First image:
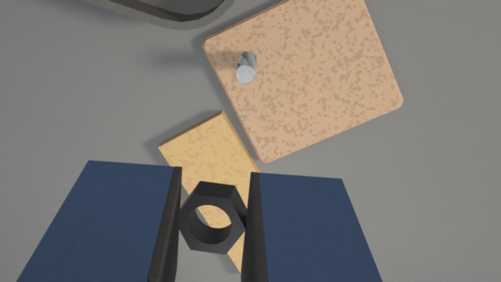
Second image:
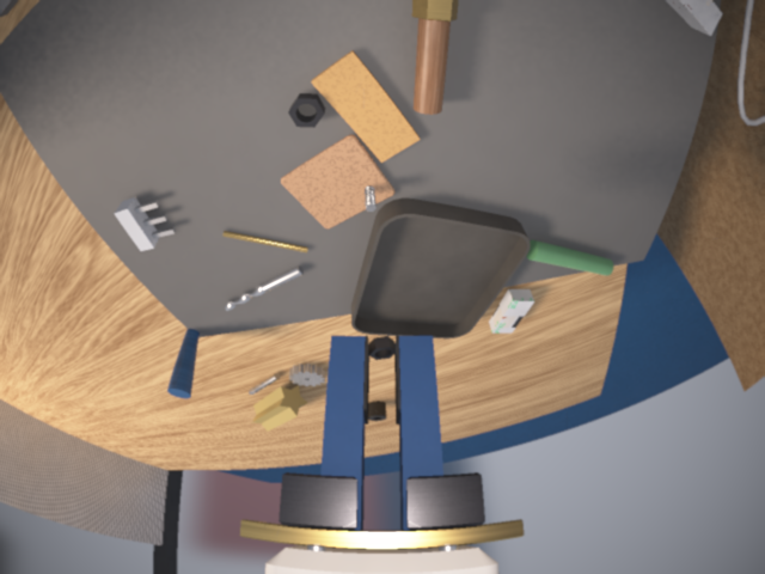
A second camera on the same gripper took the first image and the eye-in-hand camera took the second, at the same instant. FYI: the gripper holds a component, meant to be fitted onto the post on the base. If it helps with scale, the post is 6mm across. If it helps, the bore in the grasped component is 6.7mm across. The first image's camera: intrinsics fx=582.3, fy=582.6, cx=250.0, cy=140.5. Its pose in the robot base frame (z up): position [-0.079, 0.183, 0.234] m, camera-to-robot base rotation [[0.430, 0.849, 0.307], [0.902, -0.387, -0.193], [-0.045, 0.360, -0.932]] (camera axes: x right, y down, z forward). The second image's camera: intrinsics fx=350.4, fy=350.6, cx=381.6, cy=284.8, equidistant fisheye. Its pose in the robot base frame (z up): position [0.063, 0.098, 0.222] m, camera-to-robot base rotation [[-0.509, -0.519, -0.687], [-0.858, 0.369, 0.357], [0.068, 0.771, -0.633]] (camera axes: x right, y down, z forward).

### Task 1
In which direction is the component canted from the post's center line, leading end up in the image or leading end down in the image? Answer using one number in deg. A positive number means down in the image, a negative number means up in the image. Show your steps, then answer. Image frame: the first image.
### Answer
Leading end at (216, 209)
10 mm back along its center line: (202, 241)
If it were straight, that would be at (209, 242)
The difference has a component of 0.4 px up in the image
At about 6.09 px/mm, that's 0.4 / 6.09 = 0.1 mm
Its rear end leans asin(0.1 / 10) = 1° that way, so its leading end points down in the image
Final answer: 1
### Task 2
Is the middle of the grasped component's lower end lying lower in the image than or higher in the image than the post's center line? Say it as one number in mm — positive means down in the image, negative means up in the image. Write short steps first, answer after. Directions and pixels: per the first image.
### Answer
Leading end at (216, 209), post at (245, 74)
Gap along the axis ≈ 85.2 mm
Pushed straight on, it lands at (245, 73)
Its miss has a component of 0.5 px up in the image
Scale that way ≈ 3.3 px/mm
Offset = 0.5 / 3.3 = 0.2 mm
Final answer: -0.2
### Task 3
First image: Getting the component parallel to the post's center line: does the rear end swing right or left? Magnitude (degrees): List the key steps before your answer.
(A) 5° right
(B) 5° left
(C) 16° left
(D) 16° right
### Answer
Leading end at (216, 209)
10 mm back along its center line: (202, 241)
If it were straight, that would be at (209, 242)
The difference has a component of 6.5 px left
At about 6.96 px/mm, that's 6.5 / 6.96 = 0.9 mm
Its rear end leans asin(0.9 / 10) = 5° that way, so its leading end points right
Final answer: A
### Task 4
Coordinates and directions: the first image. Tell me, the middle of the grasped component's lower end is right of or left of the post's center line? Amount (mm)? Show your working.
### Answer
Leading end at (216, 209), post at (245, 74)
Gap along the axis ≈ 85.2 mm
Pushed straight on, it lands at (245, 73)
Its miss has a component of 0.0 px right
Scale that way ≈ 3.38 px/mm
Offset = 0.0 / 3.38 = 0.0 mm
Final answer: 0.0 mm
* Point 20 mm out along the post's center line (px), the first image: (240, 93)
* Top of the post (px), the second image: (370, 208)
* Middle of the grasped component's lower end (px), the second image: (381, 342)
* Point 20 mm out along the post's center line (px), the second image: (372, 231)
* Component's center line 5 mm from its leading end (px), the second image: (383, 353)
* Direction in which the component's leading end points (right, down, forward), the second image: [-0.16, -0.76, 0.63]
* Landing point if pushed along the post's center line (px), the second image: (370, 208)
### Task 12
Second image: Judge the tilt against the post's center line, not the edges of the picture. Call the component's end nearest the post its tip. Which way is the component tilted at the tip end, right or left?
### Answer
Left
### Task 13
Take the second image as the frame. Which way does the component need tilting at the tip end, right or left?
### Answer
Right
